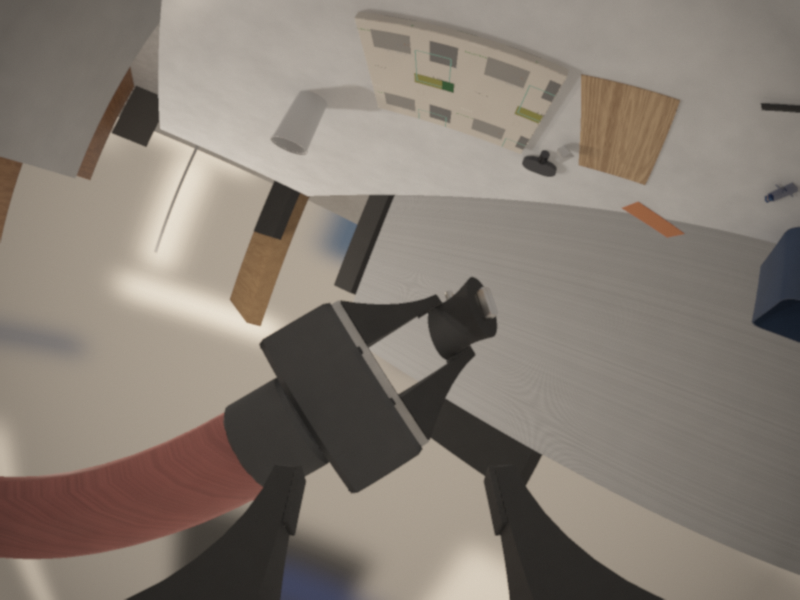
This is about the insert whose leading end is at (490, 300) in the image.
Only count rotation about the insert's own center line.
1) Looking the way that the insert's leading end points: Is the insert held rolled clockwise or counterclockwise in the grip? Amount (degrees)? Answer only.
counterclockwise, 22°
